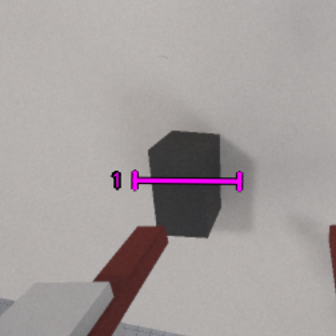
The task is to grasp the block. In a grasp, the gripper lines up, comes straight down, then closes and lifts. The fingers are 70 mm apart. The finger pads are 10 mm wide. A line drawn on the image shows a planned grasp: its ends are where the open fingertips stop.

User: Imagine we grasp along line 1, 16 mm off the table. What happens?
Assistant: It's held firmly, and lifts cleanly.
